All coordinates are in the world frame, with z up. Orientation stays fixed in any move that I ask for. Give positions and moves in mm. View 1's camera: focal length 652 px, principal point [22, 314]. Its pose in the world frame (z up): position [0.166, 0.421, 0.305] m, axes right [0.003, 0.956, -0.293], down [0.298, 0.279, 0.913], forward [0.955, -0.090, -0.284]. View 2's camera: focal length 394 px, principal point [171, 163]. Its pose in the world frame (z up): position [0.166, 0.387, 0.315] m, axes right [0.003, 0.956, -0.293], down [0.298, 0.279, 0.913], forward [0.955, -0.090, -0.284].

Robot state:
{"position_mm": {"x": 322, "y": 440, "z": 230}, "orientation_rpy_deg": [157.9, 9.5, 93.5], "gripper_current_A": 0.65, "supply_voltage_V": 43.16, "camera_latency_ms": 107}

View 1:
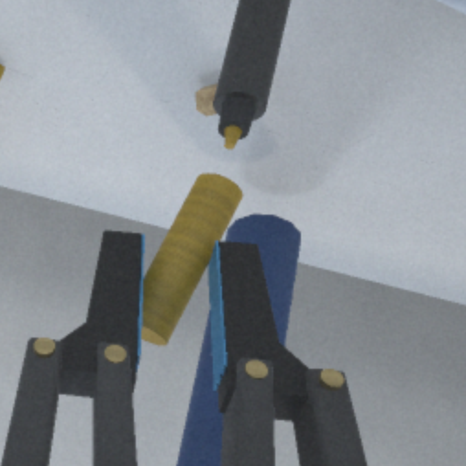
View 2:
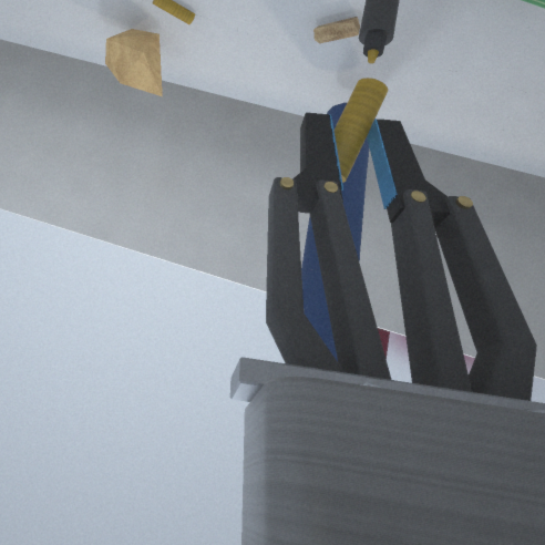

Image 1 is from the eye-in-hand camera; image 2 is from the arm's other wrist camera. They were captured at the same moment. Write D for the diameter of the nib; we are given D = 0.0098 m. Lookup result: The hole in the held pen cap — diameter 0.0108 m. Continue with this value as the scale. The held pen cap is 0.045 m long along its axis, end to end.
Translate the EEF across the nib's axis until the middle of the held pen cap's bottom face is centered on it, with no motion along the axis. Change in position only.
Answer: {"x": 11, "y": 2, "z": 0}
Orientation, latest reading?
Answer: [157.9, 9.5, 93.5]
